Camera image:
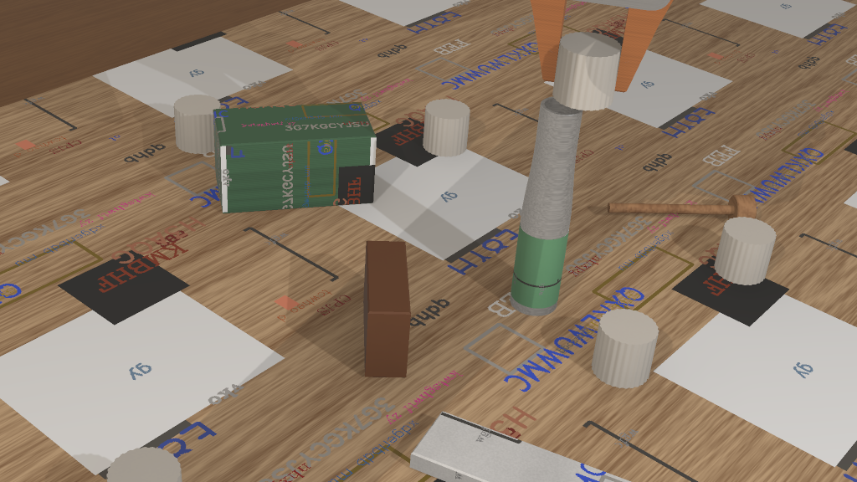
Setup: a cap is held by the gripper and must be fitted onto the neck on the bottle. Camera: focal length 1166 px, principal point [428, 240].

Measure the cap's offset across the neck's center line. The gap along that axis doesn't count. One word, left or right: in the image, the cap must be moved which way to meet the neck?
left

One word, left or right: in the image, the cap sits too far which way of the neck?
right
